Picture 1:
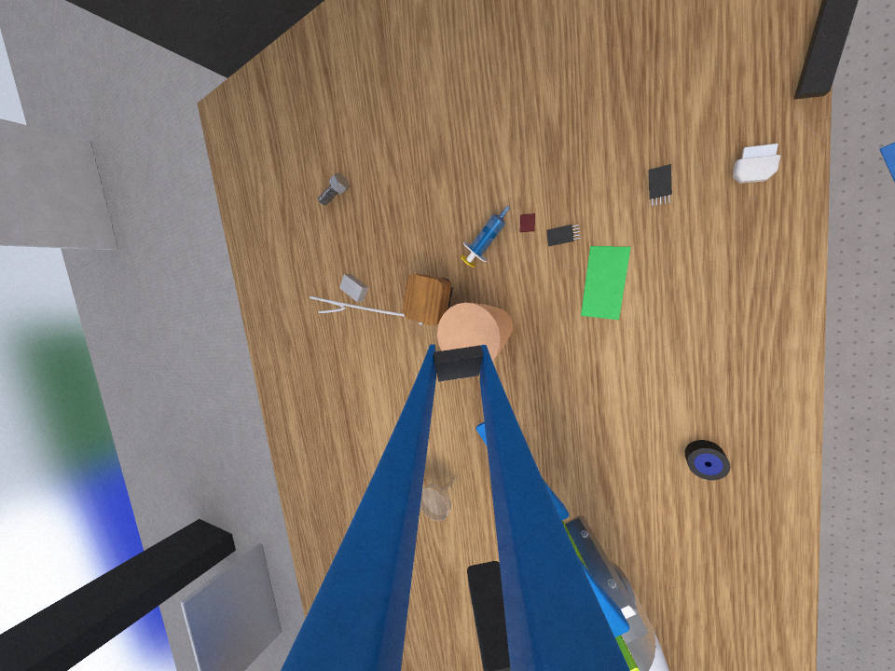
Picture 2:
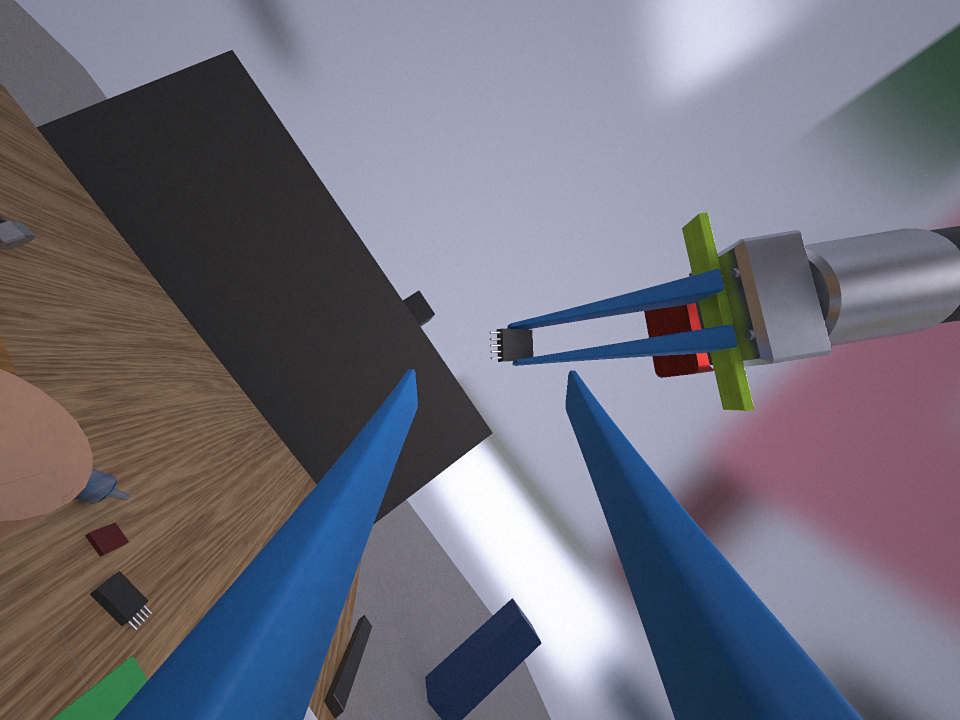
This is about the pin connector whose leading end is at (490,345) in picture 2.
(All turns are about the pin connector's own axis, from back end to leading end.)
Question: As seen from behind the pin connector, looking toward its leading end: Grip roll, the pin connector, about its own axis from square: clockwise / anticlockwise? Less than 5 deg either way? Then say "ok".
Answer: anticlockwise
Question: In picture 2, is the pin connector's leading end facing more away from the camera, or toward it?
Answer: toward
